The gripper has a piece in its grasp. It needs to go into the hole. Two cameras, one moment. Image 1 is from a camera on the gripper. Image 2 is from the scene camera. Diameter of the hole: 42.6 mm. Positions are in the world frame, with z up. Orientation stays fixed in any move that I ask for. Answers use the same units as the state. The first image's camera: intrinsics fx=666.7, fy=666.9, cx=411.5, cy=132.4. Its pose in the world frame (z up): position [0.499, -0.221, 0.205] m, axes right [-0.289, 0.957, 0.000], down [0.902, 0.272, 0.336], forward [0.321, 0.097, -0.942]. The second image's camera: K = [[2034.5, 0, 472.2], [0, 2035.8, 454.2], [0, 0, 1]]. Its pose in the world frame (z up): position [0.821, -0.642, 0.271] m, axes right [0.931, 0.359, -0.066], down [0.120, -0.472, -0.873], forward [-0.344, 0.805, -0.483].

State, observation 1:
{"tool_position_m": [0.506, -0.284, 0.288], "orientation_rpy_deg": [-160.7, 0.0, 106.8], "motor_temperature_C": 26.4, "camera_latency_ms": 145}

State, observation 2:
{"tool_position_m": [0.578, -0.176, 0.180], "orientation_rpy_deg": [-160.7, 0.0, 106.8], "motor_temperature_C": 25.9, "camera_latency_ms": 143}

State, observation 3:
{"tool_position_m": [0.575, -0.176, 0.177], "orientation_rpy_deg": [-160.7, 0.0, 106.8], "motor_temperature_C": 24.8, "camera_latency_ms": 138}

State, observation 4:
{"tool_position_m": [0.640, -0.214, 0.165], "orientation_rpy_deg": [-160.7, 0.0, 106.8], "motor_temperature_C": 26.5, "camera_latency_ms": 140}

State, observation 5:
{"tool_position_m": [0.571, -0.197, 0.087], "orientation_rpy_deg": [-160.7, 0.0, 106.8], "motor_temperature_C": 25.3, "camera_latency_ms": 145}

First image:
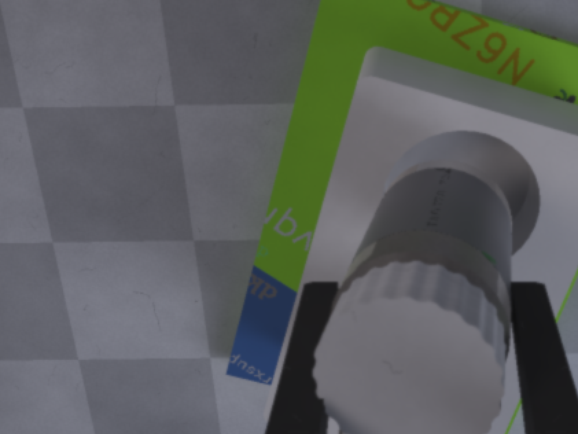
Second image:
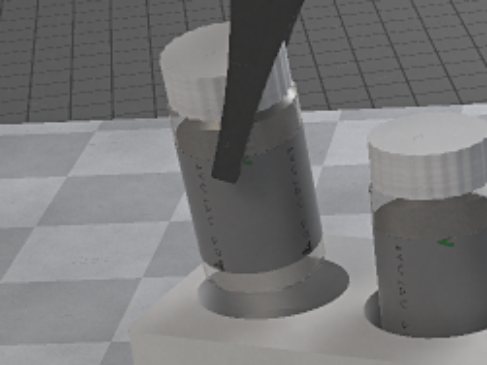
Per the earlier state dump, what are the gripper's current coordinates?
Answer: [0.571, -0.197, 0.087]

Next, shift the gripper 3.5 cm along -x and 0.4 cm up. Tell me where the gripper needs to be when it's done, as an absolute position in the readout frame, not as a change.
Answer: [0.536, -0.197, 0.091]

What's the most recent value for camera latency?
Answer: 145 ms

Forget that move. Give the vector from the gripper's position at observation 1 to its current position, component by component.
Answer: [0.065, 0.087, -0.201]
